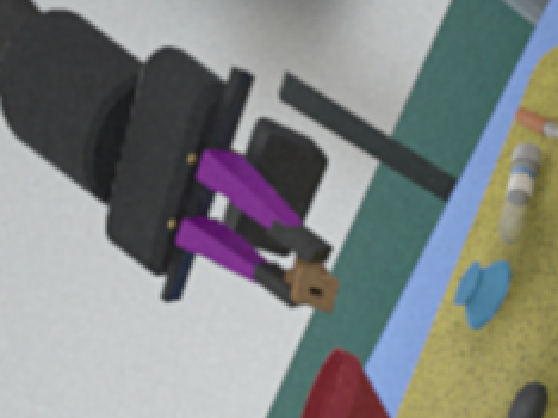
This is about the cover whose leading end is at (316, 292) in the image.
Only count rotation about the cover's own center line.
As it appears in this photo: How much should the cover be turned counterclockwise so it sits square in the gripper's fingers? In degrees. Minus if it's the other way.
-8
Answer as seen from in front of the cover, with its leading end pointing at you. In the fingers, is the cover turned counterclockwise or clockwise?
counterclockwise
